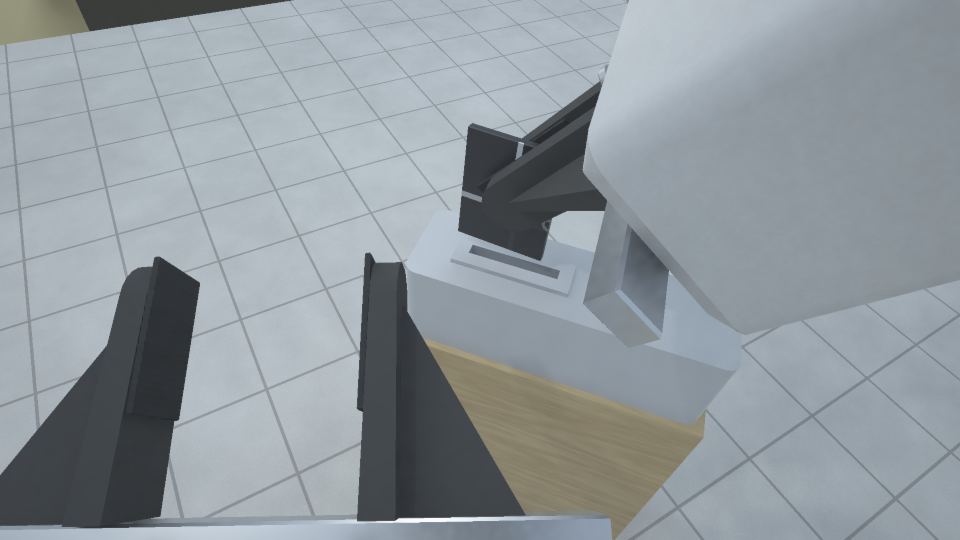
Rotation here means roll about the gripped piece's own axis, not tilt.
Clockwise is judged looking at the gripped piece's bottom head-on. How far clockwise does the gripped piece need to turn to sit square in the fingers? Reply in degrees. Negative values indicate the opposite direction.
7.1
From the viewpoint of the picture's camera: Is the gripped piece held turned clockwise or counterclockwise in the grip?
clockwise
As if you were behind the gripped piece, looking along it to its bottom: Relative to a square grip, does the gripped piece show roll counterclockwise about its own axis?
no
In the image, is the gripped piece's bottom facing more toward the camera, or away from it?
away
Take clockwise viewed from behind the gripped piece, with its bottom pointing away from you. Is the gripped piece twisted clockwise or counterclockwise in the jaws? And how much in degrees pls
clockwise, 7.1 degrees
